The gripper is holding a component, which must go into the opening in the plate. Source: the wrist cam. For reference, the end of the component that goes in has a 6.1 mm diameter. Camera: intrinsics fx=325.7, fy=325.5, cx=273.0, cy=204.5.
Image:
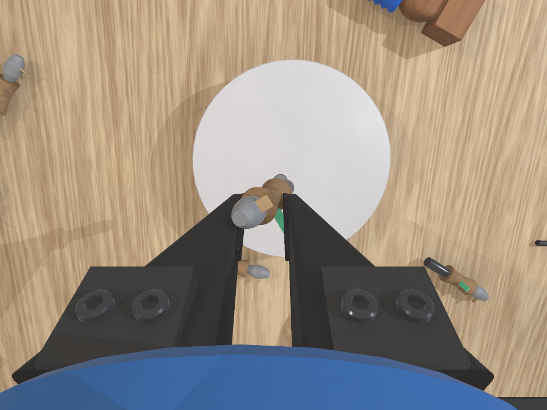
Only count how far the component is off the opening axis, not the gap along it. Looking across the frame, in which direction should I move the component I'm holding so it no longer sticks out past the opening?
To the left.

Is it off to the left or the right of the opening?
right

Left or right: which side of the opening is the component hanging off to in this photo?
right

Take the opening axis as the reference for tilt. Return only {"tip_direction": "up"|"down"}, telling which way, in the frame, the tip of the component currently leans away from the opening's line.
{"tip_direction": "down"}

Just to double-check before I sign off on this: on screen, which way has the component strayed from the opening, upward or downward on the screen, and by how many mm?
Upward, 7.0 mm

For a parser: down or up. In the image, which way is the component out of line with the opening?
up

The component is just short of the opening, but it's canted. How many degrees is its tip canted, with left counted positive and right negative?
-16°

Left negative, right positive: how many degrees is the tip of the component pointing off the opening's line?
16°
